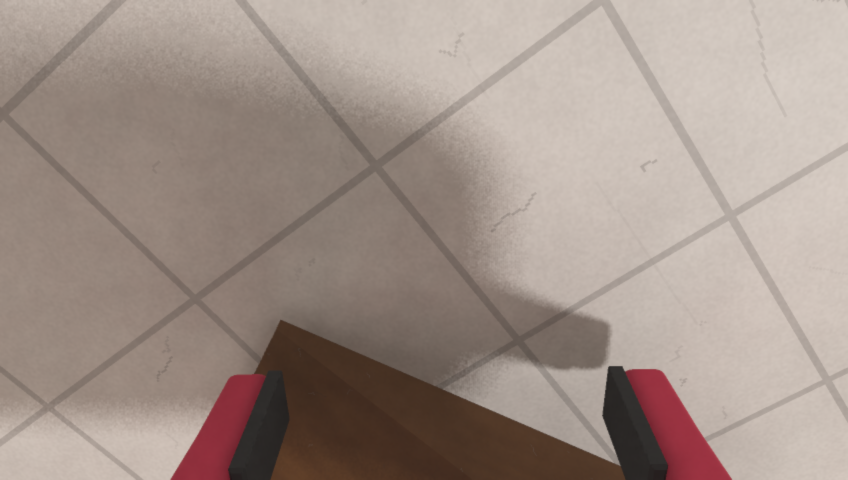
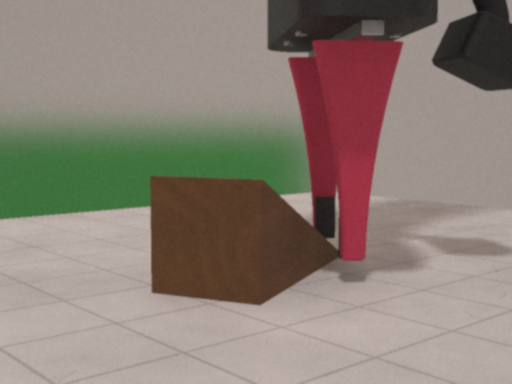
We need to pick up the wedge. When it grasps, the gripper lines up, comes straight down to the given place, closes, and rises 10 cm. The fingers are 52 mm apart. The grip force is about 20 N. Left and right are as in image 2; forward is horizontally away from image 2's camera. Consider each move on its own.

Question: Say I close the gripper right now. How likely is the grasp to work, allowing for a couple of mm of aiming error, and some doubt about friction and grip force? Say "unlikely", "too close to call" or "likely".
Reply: unlikely

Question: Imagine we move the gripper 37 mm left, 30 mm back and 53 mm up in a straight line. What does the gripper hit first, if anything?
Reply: Nothing

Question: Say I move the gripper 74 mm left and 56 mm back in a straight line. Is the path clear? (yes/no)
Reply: no

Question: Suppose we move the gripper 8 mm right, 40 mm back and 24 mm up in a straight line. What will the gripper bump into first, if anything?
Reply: Nothing

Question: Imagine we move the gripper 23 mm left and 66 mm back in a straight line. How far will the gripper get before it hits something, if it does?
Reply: About 9 mm
